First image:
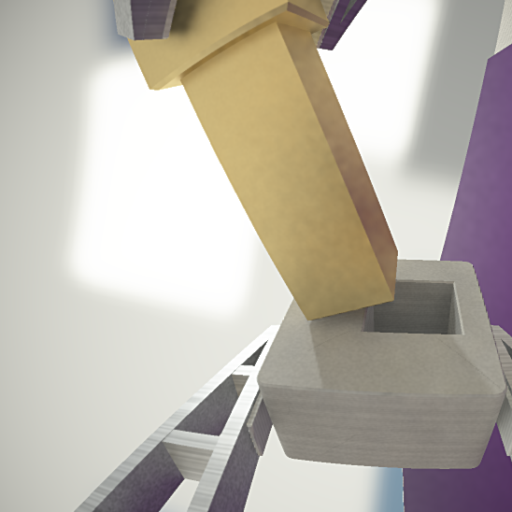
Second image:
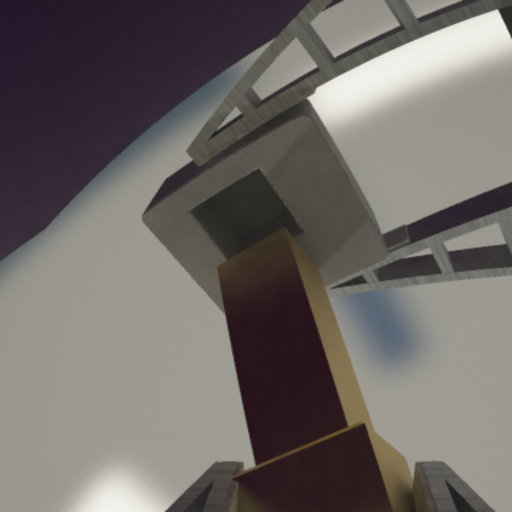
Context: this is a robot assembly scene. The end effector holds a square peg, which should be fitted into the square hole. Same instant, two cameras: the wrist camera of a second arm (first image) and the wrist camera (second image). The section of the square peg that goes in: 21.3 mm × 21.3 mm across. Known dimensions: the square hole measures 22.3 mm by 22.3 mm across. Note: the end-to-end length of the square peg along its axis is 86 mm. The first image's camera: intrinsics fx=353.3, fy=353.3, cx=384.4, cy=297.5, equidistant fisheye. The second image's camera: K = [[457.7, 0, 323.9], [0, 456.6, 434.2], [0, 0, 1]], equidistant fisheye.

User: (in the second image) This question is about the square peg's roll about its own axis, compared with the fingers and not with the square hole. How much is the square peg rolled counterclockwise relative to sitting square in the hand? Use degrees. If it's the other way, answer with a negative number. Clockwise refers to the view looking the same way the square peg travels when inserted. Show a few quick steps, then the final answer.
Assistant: Across its tip, its midline runs from [239, 283] to [300, 249]
Square in the fingers, that would run from [234, 274] to [304, 259]
So it's rolled about 24° counterclockwise
Answer: 24
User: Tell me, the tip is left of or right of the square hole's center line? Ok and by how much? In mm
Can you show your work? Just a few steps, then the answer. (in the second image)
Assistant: Tip at [269, 266], square hole at [246, 220]
Gap along the axis ≈ 3.9 mm
Pushed straight in, it lands at [269, 259]
Its miss has a component of 28.0 px right
Scale that way ≈ 3.58 px/mm
Offset = 28.0 / 3.58 = 7.8 mm
Answer: 7.8 mm right
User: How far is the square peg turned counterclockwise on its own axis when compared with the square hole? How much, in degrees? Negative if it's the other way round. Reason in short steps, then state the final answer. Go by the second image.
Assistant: Across its tip, its midline runs from [239, 283] to [300, 249]
Matched to the square hole, that would run from [240, 283] to [300, 249]
So it's rolled about 1° clockwise
Answer: -1
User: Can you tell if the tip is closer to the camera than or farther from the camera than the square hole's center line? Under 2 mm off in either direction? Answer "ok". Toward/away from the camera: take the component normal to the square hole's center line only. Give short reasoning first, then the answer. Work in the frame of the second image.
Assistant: The second image: tip at [269, 266], square hole at [246, 220]
The first image: tip at [356, 285], square hole at [413, 303]
Let g be the gap along the axis, d the offset away from the second image's camera, and s the offset to the right in the second image
s ≈ 7.8 mm
In the second image it looks 11.9 mm out along the axis: 0.42 g + 0.9 d - 0.07 s = 11.9
In the first image it looks 3.8 mm out along the axis: 0.82 g + 0.34 d - 0.45 s = 3.8
Solving: g = 3.9 mm, d = 12.0 mm
Answer: farther
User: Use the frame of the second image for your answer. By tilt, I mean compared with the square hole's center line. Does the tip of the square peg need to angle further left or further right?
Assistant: Further right
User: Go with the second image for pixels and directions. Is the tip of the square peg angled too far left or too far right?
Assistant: Too far left
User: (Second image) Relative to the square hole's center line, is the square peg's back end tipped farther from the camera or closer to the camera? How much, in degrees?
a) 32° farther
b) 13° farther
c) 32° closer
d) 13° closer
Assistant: b
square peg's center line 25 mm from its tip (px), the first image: [313, 195]
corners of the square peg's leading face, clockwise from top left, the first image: [328, 274], [396, 255], [392, 301], [311, 320]
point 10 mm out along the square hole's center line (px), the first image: [414, 268]
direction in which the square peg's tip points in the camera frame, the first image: [0.33, 0.77, 0.54]
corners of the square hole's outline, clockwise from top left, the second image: [189, 211], [259, 168], [302, 232], [235, 267]
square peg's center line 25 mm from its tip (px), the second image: [288, 335]
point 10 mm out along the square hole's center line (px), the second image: [243, 236]
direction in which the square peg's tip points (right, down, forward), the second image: [-0.25, -0.89, 0.37]
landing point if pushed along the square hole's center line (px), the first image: [357, 299]
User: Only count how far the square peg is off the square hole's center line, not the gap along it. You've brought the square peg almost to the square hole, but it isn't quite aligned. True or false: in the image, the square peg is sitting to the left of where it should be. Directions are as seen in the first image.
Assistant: True
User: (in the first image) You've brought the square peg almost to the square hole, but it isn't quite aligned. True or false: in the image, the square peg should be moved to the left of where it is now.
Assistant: False
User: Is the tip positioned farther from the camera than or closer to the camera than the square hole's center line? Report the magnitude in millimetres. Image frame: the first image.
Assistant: 2.3 mm farther
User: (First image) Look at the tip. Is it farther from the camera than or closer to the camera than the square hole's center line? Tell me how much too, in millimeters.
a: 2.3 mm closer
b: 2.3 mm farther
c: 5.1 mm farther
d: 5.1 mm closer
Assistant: b
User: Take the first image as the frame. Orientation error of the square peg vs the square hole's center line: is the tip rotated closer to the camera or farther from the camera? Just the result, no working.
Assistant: farther
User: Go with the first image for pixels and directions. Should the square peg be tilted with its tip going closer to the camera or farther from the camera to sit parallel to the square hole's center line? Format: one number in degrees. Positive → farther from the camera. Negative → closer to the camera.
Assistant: -2
